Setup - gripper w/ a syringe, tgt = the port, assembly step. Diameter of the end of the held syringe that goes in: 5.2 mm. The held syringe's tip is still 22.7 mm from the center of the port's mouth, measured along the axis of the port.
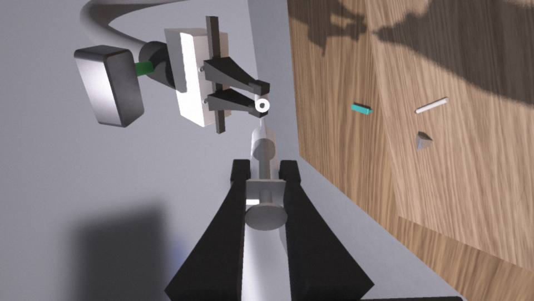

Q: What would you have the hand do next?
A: Shift the syringe 1 mm right and 3 mm toward the camera. Then push it straight in.
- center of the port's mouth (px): [262, 105]
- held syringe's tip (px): [263, 120]
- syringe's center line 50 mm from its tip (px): [264, 159]
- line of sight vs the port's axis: 23°
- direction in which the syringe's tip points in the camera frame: [-0.04, -0.61, 0.79]
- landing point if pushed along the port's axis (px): [262, 108]
